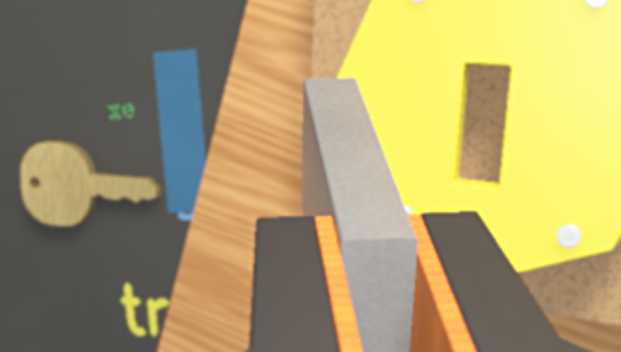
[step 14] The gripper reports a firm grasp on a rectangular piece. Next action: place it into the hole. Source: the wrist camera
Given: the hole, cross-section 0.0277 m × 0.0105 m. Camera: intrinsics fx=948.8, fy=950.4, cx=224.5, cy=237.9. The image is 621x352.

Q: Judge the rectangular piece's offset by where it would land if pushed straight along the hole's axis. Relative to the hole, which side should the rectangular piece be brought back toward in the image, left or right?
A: Right
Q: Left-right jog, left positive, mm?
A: -20 mm
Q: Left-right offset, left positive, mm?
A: 20 mm
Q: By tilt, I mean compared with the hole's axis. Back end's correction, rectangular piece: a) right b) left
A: b
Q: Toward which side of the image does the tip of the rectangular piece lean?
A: Left
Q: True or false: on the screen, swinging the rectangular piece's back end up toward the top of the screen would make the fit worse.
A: False
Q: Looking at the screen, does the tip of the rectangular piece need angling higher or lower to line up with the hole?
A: Lower
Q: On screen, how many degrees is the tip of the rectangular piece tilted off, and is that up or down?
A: 16°, up
